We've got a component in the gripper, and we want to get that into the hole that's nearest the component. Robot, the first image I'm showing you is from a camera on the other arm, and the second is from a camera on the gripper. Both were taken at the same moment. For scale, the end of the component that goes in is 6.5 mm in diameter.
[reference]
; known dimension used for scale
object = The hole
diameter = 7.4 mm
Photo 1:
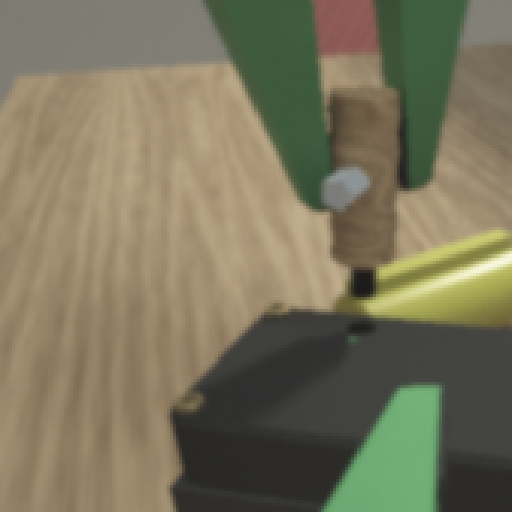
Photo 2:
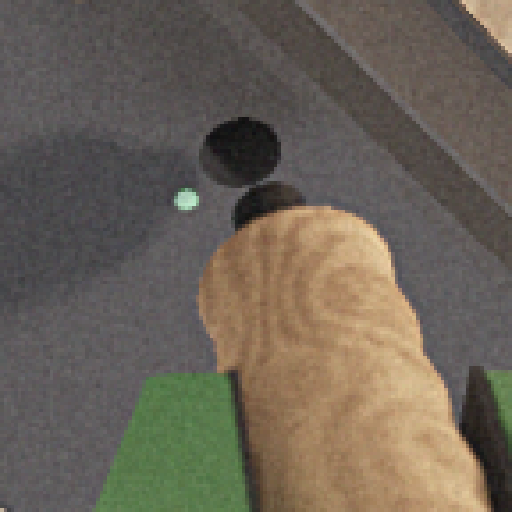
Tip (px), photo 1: x=363, y=294
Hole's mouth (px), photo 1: x=361, y=328
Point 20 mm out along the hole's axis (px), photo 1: x=354, y=254
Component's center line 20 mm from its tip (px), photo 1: x=363, y=216
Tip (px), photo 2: x=268, y=211
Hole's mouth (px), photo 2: x=240, y=153
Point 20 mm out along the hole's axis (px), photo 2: x=269, y=288
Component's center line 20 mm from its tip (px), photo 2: x=321, y=364
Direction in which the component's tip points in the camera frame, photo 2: [-0.12, -0.67, 0.73]
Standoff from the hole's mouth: 9.1 mm
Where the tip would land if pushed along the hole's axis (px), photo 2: x=255, y=153
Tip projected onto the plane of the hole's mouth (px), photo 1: x=366, y=327
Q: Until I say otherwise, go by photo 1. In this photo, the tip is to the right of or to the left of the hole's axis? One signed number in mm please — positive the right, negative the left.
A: 1.3
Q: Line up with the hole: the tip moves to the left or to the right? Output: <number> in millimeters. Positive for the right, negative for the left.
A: -1.3
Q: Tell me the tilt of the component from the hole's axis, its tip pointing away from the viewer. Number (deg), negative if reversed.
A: 0
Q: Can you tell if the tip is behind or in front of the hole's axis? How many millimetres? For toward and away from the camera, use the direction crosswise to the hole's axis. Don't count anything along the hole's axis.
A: 0.5 mm behind
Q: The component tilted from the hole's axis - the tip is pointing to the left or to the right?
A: Left
